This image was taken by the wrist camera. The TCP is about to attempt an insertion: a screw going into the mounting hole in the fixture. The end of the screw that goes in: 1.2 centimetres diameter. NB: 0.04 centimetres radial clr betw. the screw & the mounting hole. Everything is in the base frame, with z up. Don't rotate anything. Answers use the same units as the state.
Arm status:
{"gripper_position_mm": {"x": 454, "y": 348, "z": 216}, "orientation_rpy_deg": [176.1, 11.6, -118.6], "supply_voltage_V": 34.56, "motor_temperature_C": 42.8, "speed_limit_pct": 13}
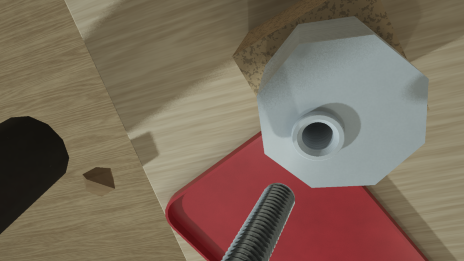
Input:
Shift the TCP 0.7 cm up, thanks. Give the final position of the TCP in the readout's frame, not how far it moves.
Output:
{"x": 454, "y": 348, "z": 223}
